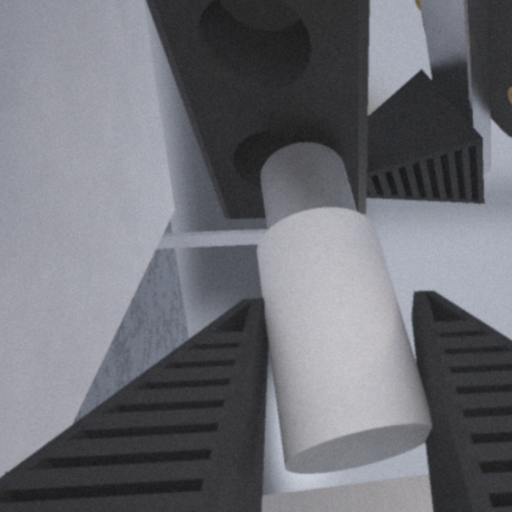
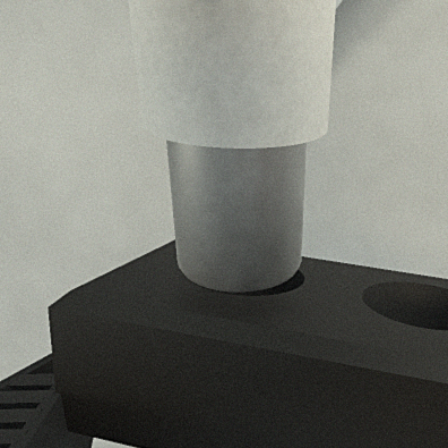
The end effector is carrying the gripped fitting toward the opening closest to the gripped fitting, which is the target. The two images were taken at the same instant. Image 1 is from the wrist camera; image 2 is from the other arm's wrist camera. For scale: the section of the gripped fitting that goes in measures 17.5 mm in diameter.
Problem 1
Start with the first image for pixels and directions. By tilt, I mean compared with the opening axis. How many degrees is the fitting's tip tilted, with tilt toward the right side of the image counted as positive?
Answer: -10°
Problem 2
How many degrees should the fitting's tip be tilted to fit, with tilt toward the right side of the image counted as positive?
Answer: 10°
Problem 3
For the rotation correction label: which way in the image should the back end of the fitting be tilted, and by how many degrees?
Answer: Left, 10°
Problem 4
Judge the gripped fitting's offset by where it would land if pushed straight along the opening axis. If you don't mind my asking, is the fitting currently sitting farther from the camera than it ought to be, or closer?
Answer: closer
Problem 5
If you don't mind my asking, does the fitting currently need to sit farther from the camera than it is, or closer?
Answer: farther
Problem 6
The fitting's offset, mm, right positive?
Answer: 5 mm
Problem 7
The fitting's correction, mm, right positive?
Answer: -5 mm
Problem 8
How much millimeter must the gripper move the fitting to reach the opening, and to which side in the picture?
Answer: 5 mm to the left
